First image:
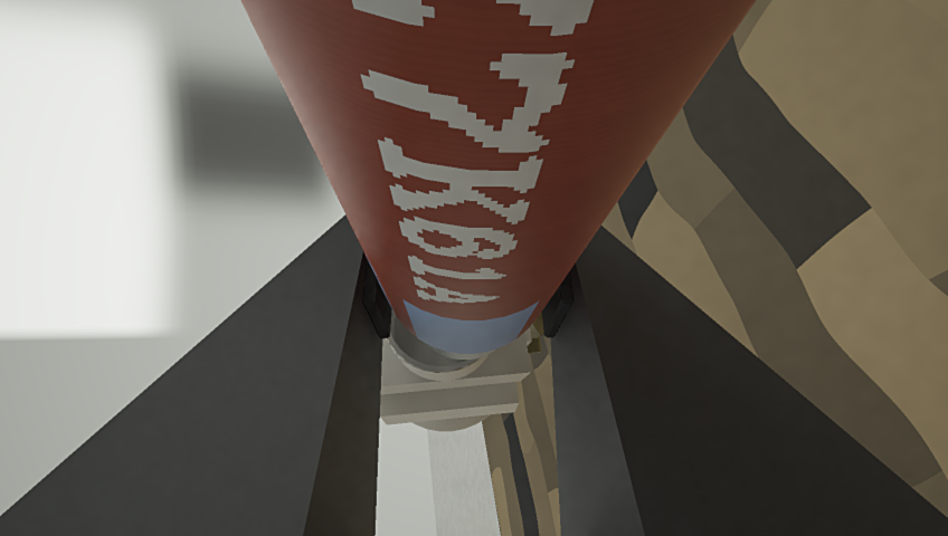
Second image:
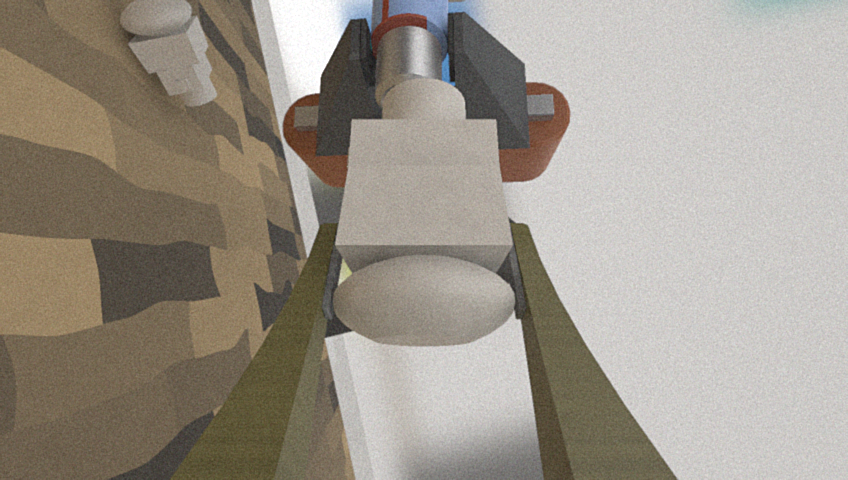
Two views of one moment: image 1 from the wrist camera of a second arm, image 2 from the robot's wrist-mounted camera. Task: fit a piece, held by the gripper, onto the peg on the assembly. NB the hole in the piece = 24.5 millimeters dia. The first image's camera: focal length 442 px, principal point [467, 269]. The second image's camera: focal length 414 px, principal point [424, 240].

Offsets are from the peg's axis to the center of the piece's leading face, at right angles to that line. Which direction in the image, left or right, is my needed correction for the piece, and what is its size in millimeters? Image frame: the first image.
Right, 5 mm
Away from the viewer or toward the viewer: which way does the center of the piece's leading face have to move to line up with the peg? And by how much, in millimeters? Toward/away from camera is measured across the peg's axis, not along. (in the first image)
0 mm
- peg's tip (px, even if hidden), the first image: [464, 309]
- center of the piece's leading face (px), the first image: [441, 311]
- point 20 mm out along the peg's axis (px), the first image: [462, 330]
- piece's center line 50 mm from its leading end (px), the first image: [445, 351]
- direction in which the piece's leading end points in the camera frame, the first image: [0.03, -0.35, -0.93]
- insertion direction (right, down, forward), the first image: [0.03, -0.35, -0.93]
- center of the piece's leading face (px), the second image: [423, 106]
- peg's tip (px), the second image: [408, 102]
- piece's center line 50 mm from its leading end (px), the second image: [423, 249]
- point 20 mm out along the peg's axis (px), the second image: [408, 154]
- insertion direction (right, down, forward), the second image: [0.00, -0.94, 0.35]
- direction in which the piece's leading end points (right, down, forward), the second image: [0.00, -0.94, 0.35]
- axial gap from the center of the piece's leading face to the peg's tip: 2 mm
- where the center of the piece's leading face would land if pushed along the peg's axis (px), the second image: [423, 101]
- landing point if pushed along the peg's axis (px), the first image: [441, 308]
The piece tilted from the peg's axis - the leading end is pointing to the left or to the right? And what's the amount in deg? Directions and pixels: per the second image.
0 degrees
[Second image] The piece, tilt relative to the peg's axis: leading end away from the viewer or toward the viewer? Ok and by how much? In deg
0 degrees
